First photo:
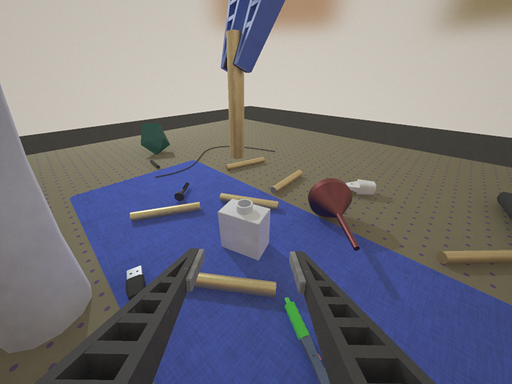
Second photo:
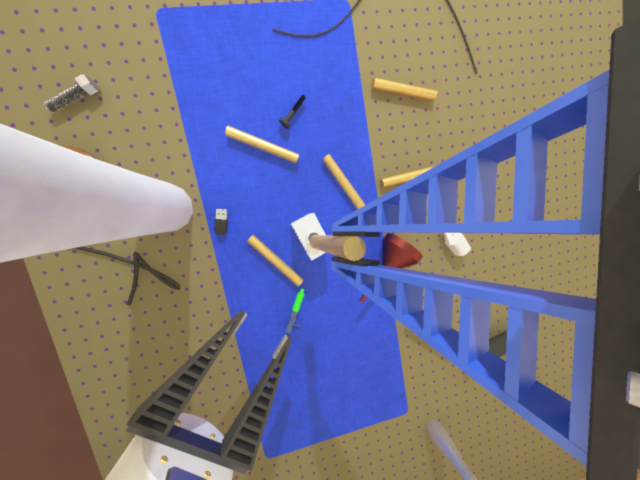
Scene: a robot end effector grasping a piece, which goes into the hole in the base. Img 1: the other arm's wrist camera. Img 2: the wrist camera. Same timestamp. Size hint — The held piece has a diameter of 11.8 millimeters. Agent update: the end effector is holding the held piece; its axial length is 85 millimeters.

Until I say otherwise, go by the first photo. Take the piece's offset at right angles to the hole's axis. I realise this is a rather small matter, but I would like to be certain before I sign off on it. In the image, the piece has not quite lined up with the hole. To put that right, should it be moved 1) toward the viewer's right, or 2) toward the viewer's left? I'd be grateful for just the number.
1
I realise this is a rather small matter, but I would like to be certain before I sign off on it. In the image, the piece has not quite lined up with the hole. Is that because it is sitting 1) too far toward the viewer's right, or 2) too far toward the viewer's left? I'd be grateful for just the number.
2
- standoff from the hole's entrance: 47 mm
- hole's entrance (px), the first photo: [244, 203]
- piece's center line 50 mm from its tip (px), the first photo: [236, 90]
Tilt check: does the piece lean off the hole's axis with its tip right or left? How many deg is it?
left, 2°
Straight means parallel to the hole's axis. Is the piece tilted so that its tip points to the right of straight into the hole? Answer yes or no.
no
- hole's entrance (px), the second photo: [314, 238]
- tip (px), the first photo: [237, 157]
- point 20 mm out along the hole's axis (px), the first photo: [243, 184]
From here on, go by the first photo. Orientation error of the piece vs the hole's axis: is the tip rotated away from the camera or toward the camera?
toward
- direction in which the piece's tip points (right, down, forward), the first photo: [-0.02, 0.92, 0.40]
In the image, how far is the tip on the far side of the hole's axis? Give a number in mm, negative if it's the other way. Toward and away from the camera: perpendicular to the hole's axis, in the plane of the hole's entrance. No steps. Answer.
-1
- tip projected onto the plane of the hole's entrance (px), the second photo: [309, 236]
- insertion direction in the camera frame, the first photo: [0.00, 0.87, 0.49]
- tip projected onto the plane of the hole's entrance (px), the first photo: [239, 204]
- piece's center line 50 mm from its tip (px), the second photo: [333, 244]
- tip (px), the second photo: [316, 241]
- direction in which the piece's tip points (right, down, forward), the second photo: [-0.24, -0.03, 0.97]
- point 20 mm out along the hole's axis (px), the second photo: [316, 240]
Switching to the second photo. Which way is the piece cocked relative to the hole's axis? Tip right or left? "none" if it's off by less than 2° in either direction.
left
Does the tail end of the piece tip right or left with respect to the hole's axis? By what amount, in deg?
right, 5°
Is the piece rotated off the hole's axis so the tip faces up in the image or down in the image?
down
